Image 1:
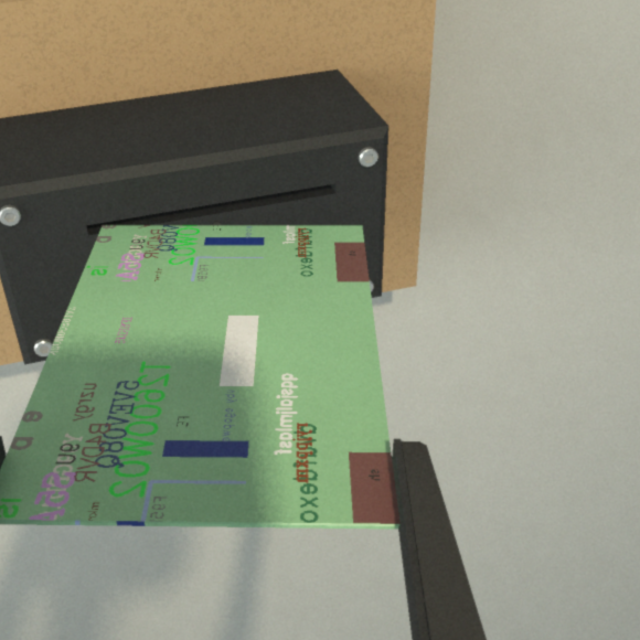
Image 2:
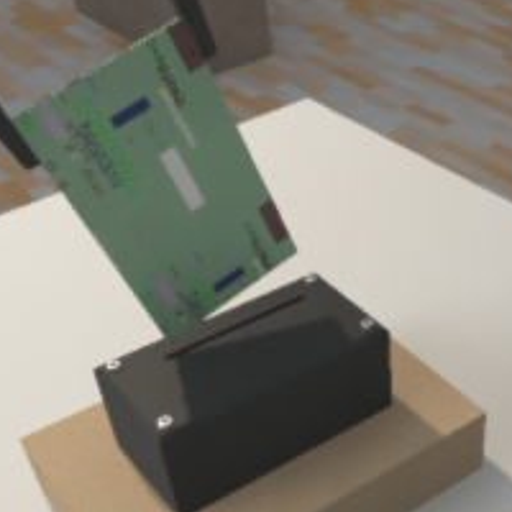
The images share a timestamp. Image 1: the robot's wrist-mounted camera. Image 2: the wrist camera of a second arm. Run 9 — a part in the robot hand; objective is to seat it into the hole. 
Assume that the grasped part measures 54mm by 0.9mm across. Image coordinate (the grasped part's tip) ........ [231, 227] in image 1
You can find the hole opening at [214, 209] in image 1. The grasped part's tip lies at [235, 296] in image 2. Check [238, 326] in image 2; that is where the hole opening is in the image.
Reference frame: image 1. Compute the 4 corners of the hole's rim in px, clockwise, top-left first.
[86, 225], [336, 183], [336, 193], [88, 235]
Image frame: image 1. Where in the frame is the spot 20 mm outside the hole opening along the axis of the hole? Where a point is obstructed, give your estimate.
[235, 255]
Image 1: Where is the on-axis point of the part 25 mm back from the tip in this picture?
[222, 287]
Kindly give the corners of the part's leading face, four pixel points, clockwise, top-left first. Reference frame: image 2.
[171, 340], [294, 253], [295, 254], [173, 341]
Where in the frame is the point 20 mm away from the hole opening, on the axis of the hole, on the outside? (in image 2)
[229, 278]
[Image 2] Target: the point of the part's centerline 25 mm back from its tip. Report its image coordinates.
[201, 240]
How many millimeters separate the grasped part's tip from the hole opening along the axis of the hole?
11 mm
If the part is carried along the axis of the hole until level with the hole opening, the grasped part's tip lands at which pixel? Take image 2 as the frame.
[239, 322]
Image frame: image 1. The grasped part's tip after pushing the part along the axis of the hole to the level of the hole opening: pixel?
[220, 202]
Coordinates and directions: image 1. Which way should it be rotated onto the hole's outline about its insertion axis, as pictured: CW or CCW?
CCW
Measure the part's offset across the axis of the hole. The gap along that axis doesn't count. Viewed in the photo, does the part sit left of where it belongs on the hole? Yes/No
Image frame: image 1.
No
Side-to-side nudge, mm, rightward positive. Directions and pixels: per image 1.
-2 mm
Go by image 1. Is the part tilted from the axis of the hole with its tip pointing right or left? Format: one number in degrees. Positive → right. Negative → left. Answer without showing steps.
+14
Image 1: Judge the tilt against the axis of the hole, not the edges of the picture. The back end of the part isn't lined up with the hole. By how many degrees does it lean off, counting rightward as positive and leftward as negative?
-14°
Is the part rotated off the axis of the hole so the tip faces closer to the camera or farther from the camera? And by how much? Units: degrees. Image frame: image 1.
9 deg farther
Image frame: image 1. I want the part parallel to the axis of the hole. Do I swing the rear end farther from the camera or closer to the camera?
farther
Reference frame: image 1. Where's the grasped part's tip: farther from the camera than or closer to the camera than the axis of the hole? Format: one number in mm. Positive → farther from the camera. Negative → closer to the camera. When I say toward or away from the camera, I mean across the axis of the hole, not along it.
-1
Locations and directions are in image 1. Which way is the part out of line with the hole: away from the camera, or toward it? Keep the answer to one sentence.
It is out of line toward the camera.
